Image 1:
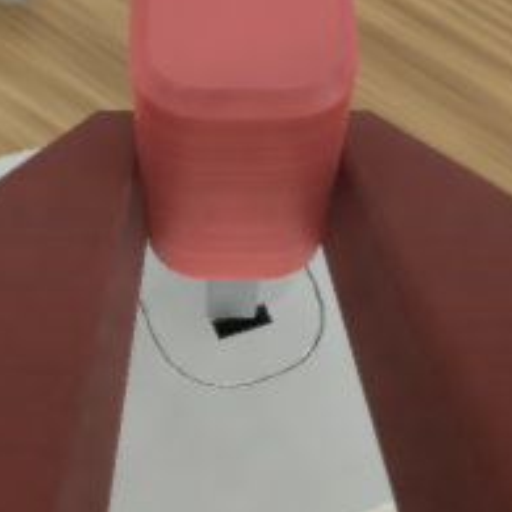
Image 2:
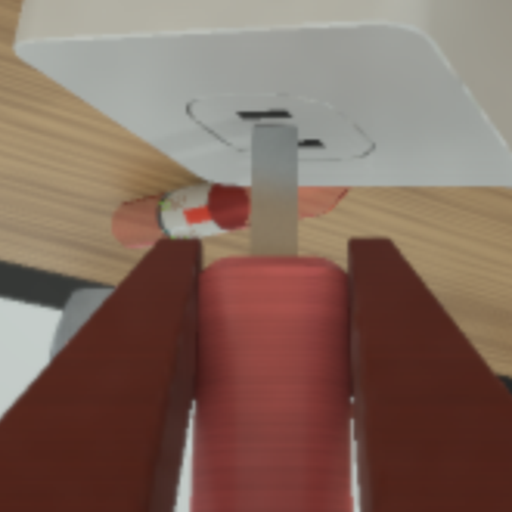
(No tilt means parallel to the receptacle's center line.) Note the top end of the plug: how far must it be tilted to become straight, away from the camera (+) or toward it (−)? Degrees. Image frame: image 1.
3°

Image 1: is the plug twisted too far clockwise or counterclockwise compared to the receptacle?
clockwise

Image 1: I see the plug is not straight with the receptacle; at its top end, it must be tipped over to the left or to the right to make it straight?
It must be tipped to the right.

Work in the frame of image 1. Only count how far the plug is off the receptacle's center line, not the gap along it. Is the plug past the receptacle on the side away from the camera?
Yes
